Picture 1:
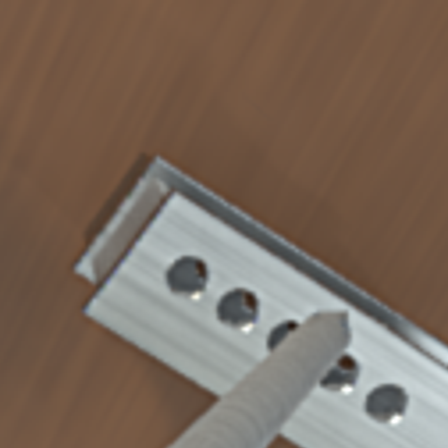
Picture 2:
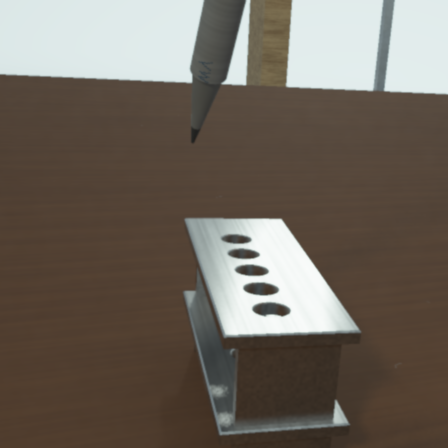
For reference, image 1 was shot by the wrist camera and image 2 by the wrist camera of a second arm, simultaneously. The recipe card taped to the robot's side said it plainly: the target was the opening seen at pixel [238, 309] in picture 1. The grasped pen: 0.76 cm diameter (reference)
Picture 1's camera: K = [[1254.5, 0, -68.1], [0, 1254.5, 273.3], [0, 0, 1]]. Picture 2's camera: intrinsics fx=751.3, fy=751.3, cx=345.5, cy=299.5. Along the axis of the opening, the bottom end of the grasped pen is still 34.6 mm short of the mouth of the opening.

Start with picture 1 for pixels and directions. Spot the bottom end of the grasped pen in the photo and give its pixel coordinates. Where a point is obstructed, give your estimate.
(346, 312)
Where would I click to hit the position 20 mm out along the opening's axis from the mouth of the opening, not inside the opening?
(261, 351)
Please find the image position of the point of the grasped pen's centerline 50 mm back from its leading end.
(278, 384)
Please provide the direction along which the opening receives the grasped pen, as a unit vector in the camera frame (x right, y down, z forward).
[0.03, -0.36, 0.93]
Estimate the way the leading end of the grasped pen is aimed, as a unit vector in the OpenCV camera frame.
[0.47, -0.16, 0.87]
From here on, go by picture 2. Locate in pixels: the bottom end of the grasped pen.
(192, 142)
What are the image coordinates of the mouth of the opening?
(261, 288)
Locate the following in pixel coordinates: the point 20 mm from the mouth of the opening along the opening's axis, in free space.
(266, 208)
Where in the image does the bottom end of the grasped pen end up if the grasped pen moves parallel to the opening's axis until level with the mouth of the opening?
(189, 288)
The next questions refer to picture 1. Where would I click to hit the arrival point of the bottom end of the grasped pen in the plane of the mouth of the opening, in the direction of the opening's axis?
(296, 243)
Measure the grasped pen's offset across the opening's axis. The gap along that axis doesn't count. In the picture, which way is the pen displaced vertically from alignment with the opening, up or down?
Up
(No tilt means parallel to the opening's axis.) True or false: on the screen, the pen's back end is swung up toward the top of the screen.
True
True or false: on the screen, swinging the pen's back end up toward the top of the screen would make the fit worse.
True
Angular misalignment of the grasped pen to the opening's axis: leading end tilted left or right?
right
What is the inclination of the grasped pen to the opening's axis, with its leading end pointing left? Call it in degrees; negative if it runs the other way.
-26
